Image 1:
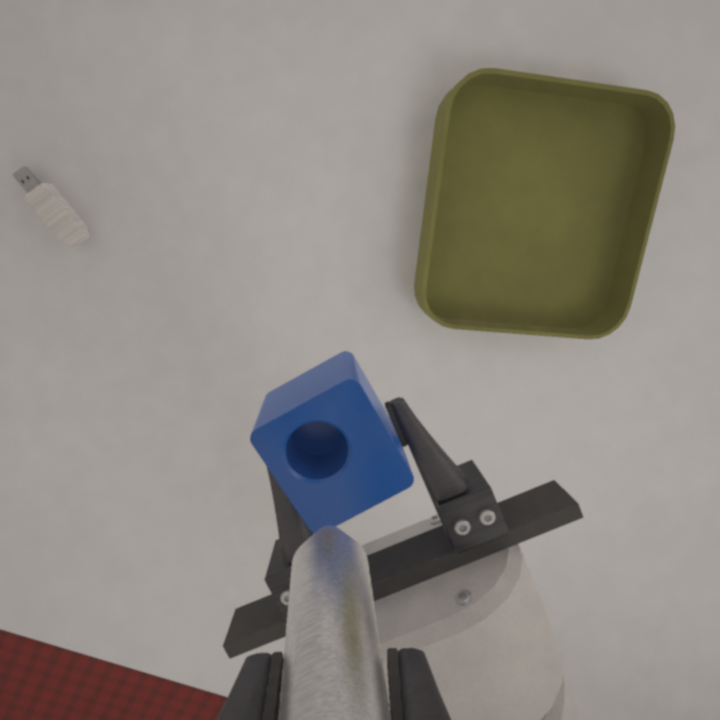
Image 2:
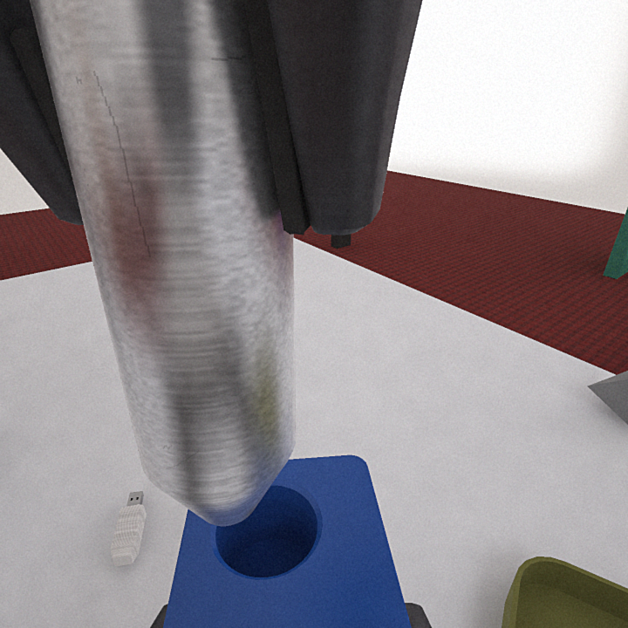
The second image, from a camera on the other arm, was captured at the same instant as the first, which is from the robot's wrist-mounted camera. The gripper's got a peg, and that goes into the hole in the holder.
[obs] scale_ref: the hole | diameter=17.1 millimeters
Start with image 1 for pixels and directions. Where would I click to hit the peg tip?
x=329, y=538

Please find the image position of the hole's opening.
x=316, y=452

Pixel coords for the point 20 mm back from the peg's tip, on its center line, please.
x=331, y=601

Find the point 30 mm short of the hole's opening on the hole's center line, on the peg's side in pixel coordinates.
x=314, y=515

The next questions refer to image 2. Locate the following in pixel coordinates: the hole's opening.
x=266, y=523

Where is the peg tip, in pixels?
x=228, y=499

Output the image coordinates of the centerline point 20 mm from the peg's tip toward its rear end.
x=211, y=356

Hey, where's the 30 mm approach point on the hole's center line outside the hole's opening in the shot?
x=254, y=374

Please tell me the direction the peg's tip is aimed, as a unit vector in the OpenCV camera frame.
[-0.01, 0.90, 0.44]

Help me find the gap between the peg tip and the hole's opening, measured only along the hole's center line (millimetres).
20.6

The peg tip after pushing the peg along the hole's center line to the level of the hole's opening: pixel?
x=242, y=601

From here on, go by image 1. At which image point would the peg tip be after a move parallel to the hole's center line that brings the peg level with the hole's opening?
x=328, y=492

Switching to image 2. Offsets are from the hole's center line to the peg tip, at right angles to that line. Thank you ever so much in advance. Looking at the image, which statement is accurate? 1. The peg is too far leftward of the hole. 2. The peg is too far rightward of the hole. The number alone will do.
1

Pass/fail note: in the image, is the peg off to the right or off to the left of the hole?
Off to the left

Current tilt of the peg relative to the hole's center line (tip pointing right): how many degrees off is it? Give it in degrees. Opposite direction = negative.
-0.8

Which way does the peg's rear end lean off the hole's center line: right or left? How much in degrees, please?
0.8 degrees right

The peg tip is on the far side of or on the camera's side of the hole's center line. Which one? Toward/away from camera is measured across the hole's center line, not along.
Camera's side

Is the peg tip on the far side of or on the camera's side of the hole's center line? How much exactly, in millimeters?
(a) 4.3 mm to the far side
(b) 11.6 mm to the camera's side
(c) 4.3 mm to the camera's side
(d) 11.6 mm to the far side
b
